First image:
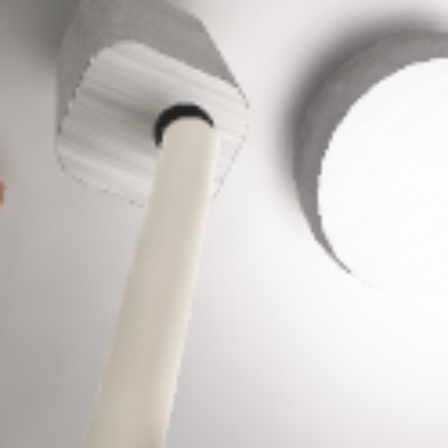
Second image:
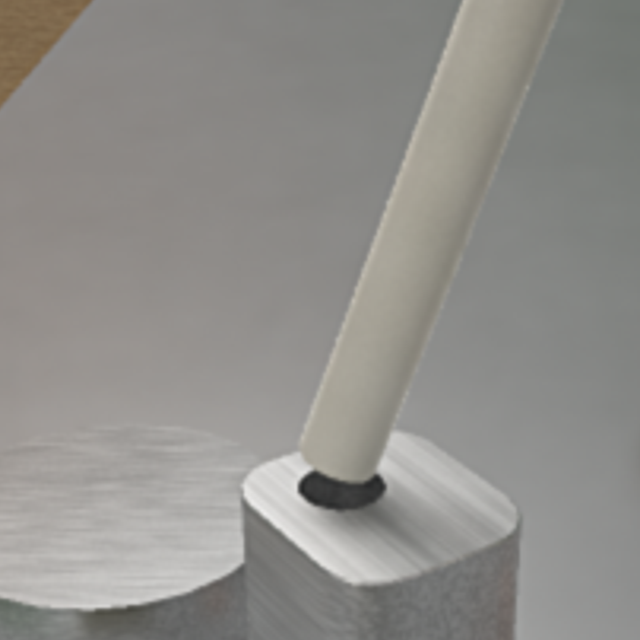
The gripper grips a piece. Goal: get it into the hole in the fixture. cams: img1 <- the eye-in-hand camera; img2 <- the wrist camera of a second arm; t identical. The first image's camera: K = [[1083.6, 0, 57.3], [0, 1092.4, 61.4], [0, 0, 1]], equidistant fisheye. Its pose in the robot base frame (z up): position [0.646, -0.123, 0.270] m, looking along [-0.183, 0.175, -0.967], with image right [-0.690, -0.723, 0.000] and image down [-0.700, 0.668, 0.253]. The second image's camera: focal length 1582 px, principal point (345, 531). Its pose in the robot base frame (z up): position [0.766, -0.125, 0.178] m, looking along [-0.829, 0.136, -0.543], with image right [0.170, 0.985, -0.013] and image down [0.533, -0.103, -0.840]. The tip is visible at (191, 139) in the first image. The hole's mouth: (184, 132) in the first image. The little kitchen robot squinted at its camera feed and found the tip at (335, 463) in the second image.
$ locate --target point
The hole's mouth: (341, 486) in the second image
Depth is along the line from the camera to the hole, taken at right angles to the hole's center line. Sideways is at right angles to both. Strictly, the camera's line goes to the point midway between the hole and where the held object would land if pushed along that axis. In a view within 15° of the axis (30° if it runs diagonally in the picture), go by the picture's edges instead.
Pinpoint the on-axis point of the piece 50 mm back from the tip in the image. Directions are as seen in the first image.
(153, 316)
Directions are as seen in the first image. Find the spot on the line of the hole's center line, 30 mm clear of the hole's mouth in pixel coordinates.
(202, 186)
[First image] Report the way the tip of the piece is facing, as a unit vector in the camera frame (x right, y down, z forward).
[0.22, -0.52, 0.83]
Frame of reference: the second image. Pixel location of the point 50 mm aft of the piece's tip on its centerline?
(467, 120)
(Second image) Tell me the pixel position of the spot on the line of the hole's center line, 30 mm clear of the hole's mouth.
(338, 288)
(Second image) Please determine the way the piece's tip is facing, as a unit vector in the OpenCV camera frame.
[-0.34, 0.85, 0.41]
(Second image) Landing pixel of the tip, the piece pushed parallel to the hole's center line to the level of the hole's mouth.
(335, 483)
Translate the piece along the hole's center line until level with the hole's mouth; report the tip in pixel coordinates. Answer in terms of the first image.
(189, 133)
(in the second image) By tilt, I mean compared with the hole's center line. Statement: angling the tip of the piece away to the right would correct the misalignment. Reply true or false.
true
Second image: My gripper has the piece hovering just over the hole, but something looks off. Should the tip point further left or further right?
Further right.
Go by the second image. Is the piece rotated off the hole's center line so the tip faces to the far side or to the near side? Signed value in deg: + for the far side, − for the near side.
-7
